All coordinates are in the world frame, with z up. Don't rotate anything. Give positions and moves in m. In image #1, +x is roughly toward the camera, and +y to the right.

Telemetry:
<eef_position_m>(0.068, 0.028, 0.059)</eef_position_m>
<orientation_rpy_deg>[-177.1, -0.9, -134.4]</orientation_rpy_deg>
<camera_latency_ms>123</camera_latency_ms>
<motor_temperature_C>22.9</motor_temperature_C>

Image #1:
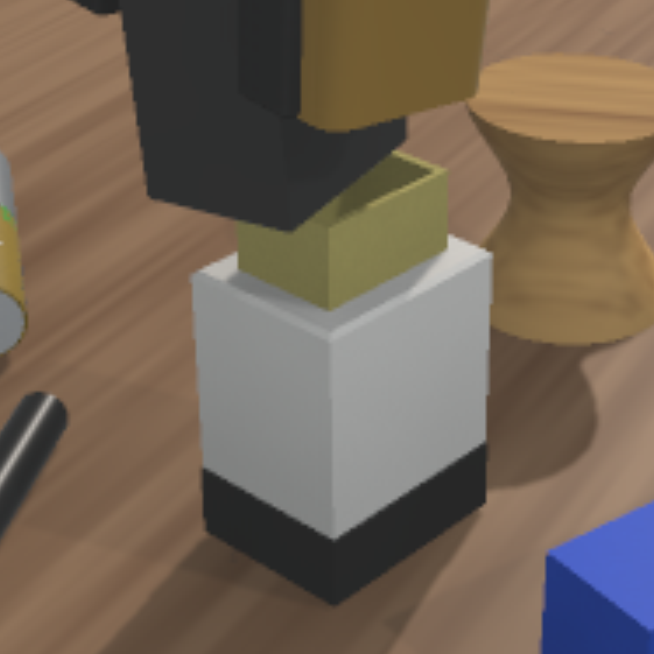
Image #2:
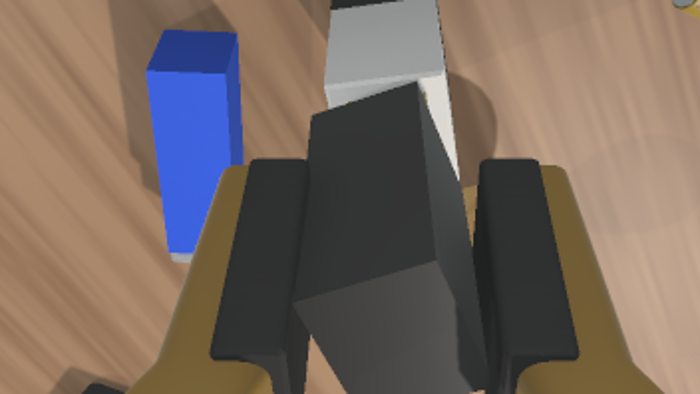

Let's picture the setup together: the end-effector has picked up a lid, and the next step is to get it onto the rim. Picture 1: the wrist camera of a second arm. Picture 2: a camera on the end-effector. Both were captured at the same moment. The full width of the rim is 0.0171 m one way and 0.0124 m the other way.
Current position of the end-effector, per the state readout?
(0.068, 0.028, 0.059)
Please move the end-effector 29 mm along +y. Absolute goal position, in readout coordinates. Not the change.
(0.068, 0.057, 0.059)
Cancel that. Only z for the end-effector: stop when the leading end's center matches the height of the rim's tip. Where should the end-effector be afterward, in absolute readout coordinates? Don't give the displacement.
(0.068, 0.028, 0.055)
